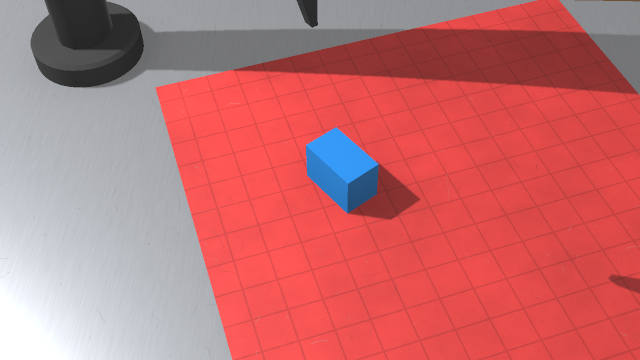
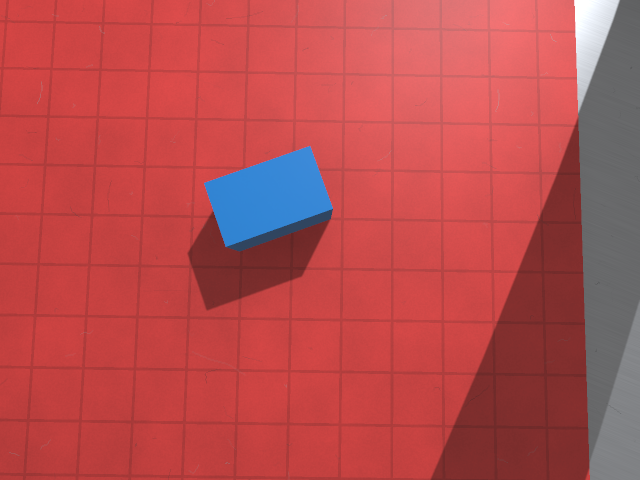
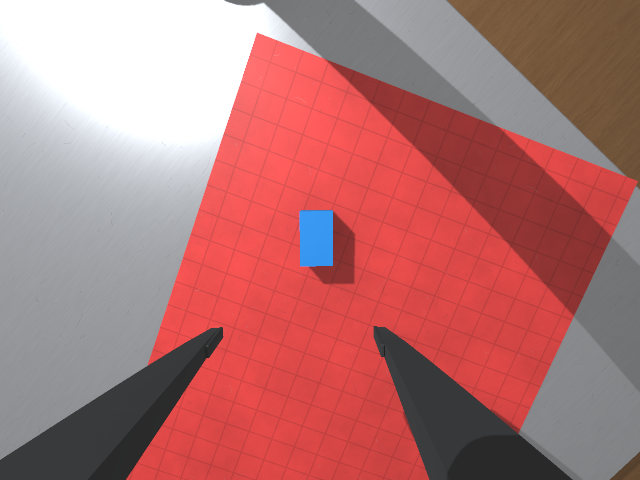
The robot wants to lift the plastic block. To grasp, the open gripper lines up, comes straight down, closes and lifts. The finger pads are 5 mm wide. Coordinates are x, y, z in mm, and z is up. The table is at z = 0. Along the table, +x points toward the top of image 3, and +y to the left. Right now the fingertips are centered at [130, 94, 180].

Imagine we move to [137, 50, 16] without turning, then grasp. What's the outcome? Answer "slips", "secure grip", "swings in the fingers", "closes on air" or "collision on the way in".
collision on the way in

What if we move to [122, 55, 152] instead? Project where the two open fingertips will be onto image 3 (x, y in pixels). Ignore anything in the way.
[316, 325] and [442, 325]

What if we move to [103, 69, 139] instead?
[292, 350] and [408, 349]

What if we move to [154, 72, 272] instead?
[197, 411] and [616, 408]

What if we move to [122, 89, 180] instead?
[235, 348] and [384, 348]
